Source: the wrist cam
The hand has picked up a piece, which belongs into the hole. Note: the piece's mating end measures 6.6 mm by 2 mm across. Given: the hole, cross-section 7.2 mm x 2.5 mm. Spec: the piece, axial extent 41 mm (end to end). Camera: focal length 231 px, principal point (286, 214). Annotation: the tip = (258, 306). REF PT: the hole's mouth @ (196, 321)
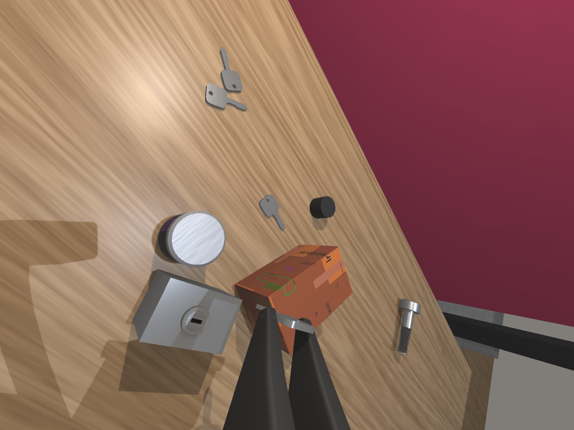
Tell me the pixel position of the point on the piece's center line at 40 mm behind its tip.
(302, 326)

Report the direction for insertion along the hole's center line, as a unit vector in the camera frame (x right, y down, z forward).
[-0.61, 0.07, 0.79]

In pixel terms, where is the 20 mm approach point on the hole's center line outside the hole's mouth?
(206, 331)

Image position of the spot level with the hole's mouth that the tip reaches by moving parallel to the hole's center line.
(235, 295)

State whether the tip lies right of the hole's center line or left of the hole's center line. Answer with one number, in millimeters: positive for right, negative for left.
26.3

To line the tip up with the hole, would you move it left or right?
left

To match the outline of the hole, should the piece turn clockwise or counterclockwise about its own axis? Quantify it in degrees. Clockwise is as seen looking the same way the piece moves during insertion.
0°

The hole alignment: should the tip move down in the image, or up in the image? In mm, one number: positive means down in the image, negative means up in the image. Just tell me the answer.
12.1

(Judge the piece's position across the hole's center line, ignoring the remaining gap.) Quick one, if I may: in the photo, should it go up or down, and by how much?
Down, 12.1 mm
